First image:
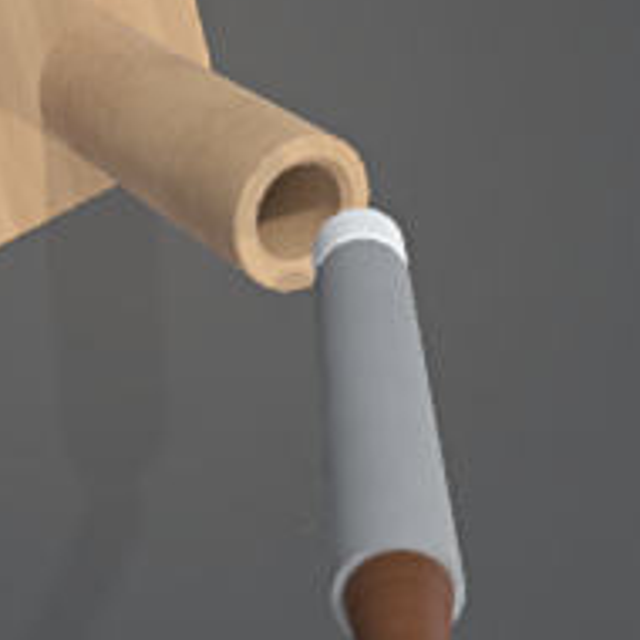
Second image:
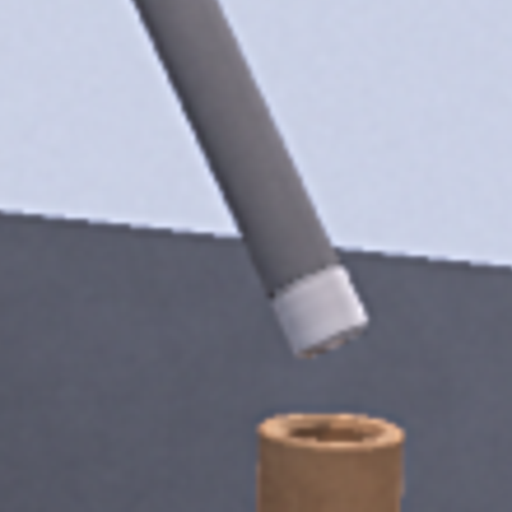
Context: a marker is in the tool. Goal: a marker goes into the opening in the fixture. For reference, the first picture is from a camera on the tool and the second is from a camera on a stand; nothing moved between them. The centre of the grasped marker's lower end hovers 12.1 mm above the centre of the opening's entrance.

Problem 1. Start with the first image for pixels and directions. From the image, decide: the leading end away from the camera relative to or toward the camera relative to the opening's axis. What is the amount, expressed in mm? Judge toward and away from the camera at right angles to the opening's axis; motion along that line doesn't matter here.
away, 0.3 mm
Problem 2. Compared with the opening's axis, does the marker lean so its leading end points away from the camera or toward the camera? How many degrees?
away, 26°
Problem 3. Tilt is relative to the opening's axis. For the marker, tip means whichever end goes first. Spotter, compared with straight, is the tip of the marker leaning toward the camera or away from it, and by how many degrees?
Away from the camera, 26°
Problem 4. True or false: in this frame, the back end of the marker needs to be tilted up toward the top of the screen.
True
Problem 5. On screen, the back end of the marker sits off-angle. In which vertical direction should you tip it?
Up
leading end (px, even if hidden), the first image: (357, 249)
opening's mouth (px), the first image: (303, 215)
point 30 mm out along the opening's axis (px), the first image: (442, 301)
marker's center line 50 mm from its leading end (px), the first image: (380, 452)
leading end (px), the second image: (334, 345)
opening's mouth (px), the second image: (331, 429)
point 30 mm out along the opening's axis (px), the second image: (338, 218)
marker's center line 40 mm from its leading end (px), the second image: (215, 88)
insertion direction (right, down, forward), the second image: [-0.02, 0.99, 0.15]
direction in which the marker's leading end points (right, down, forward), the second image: [0.41, 0.90, -0.16]
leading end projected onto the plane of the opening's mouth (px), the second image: (331, 429)
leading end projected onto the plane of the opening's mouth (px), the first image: (305, 217)
